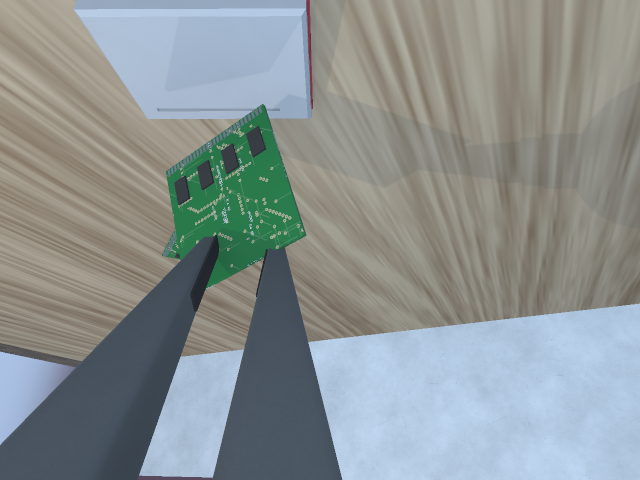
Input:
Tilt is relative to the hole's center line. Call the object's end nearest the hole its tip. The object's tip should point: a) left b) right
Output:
b

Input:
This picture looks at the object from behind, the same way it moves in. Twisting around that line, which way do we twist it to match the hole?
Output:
Clockwise.

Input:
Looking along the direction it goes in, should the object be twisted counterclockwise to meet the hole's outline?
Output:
No.

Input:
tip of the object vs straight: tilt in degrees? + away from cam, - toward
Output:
+11°

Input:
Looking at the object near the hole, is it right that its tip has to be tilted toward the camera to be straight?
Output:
Yes

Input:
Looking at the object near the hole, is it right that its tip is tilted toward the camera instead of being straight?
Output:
No

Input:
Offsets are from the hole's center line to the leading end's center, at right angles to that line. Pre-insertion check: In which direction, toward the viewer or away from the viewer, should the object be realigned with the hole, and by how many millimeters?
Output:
Away from the viewer, 4.8 mm

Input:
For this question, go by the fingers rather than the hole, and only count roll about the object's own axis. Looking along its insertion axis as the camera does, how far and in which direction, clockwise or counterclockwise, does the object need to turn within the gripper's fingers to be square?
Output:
It needs to turn 28° clockwise in the fingers.

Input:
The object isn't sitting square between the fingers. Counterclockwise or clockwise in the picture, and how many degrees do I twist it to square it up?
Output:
Clockwise, 28°

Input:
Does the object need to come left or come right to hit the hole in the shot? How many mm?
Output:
Right, 1.2 mm

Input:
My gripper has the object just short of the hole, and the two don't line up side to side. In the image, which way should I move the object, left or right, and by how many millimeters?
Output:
Right, 1.2 mm
